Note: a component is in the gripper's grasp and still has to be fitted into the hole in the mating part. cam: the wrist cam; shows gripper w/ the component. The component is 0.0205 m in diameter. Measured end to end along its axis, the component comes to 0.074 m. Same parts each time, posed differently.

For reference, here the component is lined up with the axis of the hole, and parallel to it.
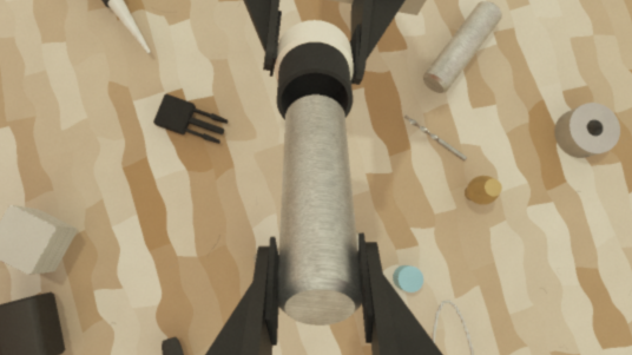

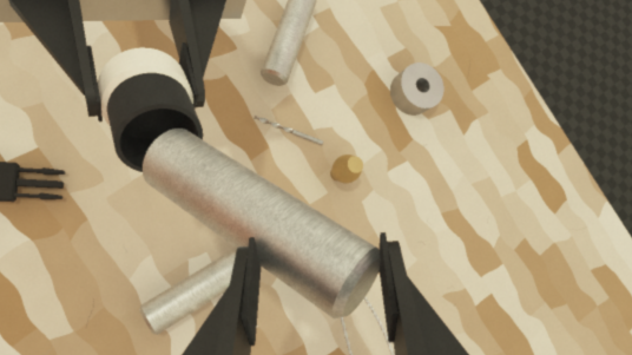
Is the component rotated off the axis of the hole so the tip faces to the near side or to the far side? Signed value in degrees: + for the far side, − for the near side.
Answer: -2
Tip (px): (165,155)
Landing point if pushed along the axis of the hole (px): (163,147)

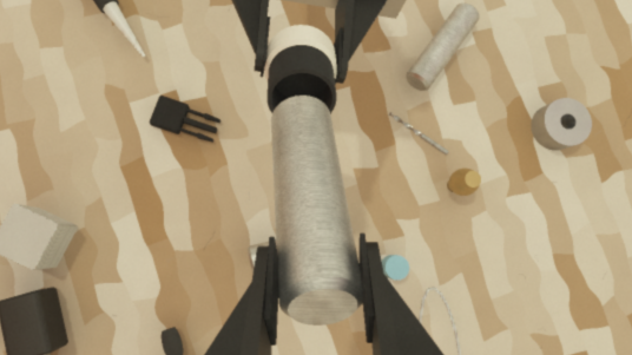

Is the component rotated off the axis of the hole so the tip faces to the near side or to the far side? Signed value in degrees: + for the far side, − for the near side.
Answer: 0
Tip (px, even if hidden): (300,117)
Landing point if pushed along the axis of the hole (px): (299,80)

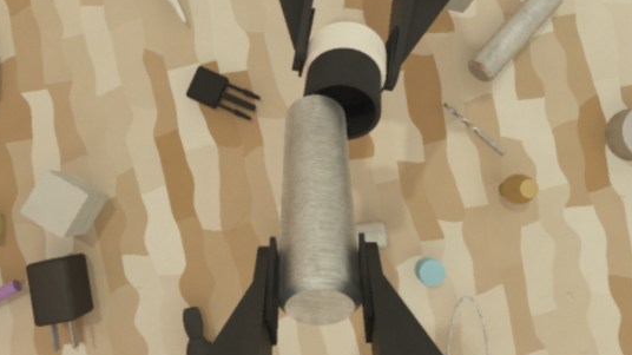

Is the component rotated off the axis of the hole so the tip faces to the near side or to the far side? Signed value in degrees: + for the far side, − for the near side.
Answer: 6
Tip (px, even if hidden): (315,116)
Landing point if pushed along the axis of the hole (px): (315,113)

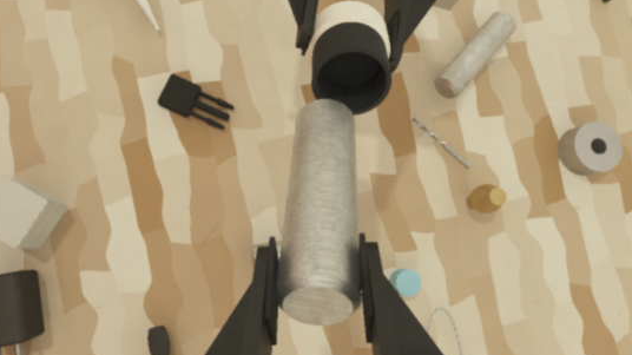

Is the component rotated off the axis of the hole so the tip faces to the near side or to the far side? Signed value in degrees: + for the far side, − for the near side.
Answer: 1
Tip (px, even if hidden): (325,120)
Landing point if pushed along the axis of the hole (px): (325,107)

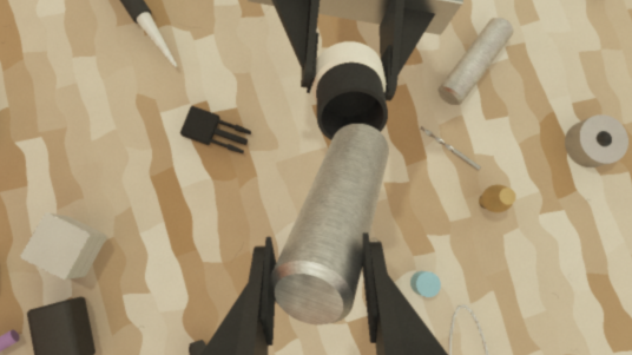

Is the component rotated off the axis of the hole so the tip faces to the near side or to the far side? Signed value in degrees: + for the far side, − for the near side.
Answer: 13
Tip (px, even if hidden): (360,147)
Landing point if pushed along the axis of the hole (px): (356,114)

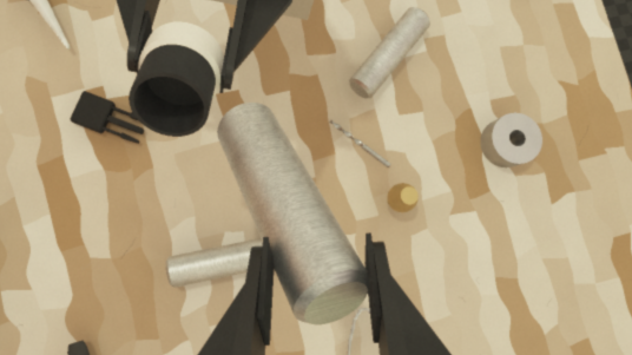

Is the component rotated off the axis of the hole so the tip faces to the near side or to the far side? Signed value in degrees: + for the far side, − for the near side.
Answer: 8
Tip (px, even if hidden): (245,124)
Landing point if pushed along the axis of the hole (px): (246,113)

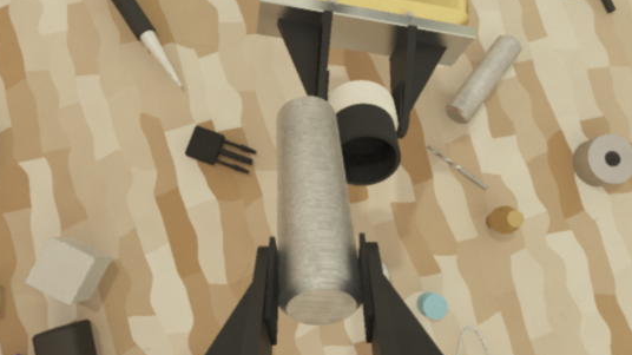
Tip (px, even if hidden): (306,117)
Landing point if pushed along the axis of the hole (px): (306,114)
